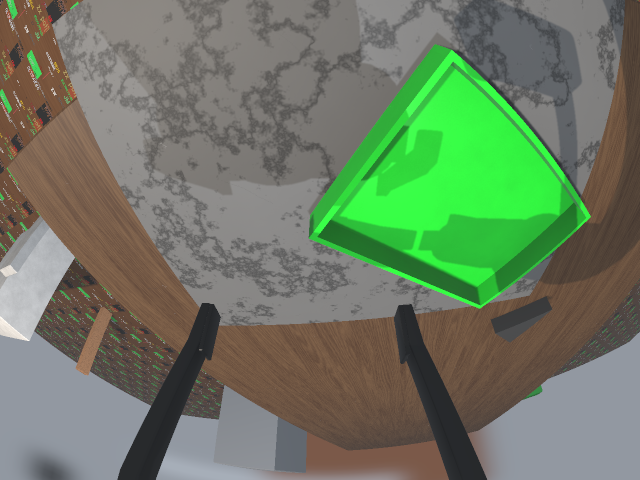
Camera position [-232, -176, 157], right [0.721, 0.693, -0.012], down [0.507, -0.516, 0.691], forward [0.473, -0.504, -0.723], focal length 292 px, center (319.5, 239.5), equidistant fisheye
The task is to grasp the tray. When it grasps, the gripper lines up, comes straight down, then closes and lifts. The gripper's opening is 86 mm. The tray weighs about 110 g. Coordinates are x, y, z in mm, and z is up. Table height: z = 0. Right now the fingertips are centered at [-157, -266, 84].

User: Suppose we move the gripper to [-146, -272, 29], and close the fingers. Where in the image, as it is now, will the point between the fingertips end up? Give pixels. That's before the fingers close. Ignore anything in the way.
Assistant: [315, 246]

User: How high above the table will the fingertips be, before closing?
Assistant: 29 mm

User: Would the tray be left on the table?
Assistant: Yes
